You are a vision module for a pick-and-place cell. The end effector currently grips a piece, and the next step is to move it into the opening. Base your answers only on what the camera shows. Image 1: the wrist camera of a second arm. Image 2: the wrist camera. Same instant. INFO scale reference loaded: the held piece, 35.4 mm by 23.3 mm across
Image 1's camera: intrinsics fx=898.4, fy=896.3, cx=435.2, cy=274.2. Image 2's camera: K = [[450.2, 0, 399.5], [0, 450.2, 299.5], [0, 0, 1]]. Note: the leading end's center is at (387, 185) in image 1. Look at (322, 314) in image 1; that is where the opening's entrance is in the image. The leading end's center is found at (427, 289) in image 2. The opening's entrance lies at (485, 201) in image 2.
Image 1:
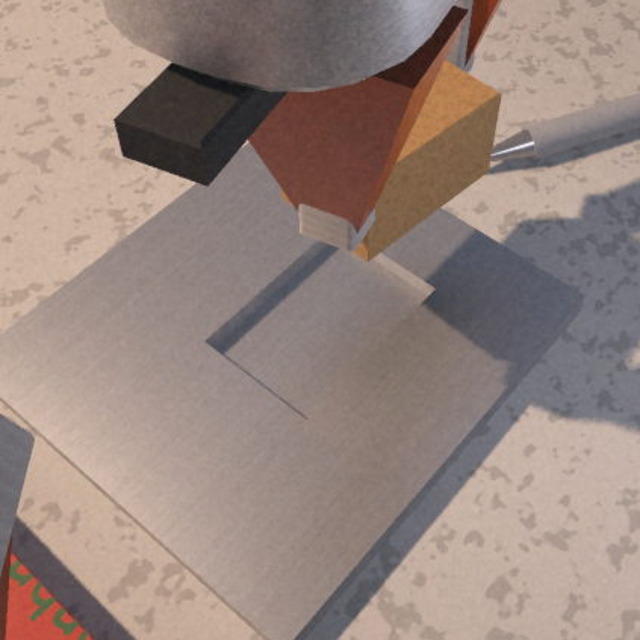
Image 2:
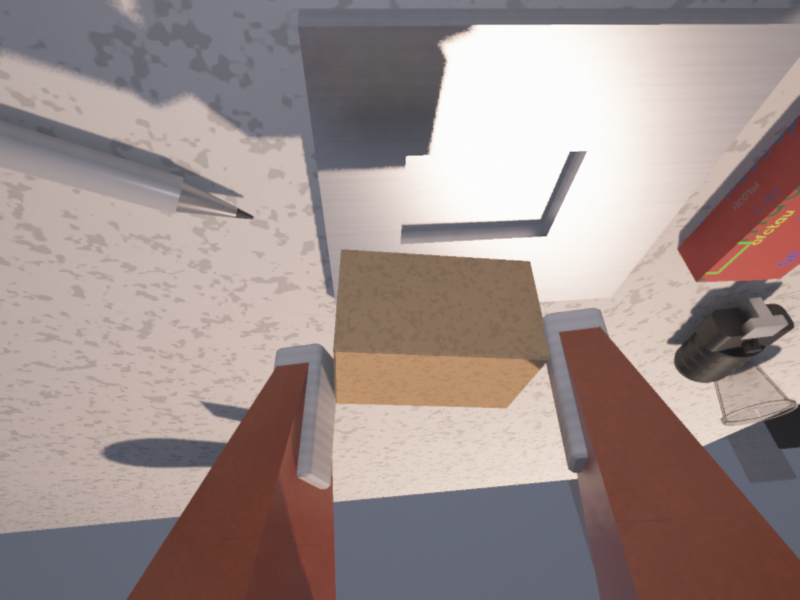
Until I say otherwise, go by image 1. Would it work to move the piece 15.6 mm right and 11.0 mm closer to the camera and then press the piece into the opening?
No. That move goes the wrong way. Tilt the piece's rear end 4 degrees left and 4 degrees closer to the camera, pivoting on its leading end. Roll it 4 degrees counterclockwise, as seen from its rear end. Shift the piece 15.6 mm left and 11.0 mm closer to the camera. Then slide it straight in.
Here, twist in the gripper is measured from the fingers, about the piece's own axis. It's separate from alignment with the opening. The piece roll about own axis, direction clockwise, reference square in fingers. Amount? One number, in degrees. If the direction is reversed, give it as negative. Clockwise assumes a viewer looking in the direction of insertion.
+20
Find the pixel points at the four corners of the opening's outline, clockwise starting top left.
(204, 341), (336, 223), (435, 288), (307, 420)
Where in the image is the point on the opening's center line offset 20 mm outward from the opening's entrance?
(314, 258)
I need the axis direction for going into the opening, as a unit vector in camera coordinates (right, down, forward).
[-0.02, 0.59, 0.81]
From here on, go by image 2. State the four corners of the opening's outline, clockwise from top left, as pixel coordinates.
(406, 156), (588, 150), (547, 237), (400, 244)
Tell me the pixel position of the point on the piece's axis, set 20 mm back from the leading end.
(432, 379)
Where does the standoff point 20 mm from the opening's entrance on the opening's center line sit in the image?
(503, 265)
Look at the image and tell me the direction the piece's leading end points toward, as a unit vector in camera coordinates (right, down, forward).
[-0.01, -0.83, 0.55]
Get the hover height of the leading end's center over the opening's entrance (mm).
27.6 mm
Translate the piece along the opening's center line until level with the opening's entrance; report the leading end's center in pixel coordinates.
(411, 195)
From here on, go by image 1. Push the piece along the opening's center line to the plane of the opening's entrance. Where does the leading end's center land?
(390, 268)
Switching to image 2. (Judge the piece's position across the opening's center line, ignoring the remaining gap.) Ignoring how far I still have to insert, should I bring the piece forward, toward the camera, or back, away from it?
I should bring it back.
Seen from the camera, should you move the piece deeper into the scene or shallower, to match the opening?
Deeper
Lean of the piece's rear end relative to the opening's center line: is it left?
yes
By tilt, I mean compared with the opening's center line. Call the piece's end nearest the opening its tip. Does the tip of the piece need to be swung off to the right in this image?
No.
